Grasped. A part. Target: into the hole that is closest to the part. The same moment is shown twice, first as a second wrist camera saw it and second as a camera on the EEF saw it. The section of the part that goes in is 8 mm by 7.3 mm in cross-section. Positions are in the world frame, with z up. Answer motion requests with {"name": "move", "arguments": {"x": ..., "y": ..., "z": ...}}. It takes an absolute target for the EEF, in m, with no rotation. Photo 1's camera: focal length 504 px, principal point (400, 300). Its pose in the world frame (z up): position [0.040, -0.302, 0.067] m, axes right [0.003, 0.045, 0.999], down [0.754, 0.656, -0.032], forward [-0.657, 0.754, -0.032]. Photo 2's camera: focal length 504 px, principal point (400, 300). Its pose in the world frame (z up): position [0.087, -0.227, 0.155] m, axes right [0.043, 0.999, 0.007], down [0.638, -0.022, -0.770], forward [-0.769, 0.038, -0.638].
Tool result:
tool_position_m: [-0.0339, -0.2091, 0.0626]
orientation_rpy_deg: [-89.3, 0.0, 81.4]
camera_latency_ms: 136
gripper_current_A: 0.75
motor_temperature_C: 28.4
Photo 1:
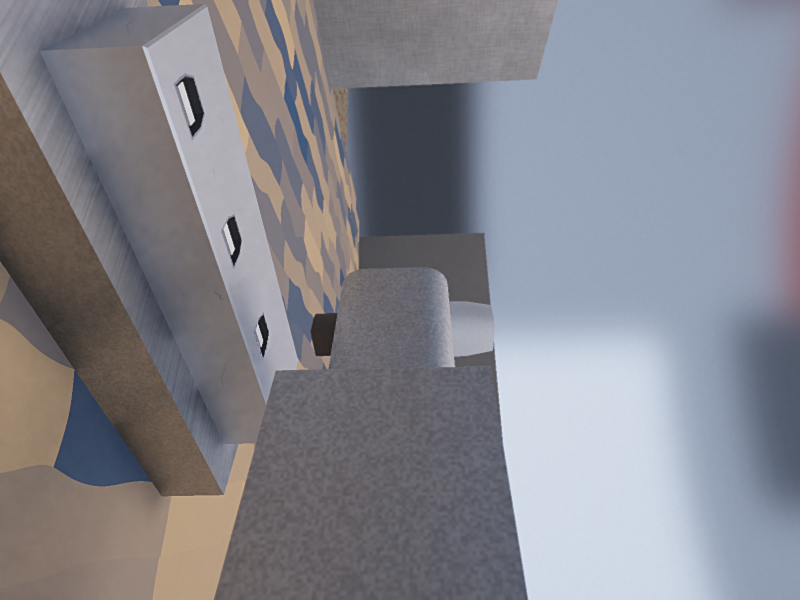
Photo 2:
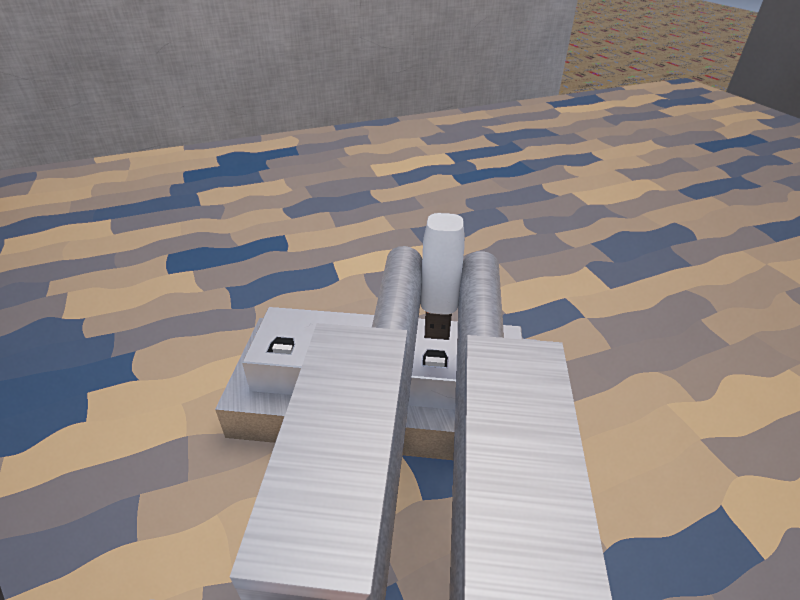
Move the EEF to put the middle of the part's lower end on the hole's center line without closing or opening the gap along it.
{"name": "move", "arguments": {"x": -0.0341, "y": -0.2091, "z": 0.0626}}

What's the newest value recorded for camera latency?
136 ms
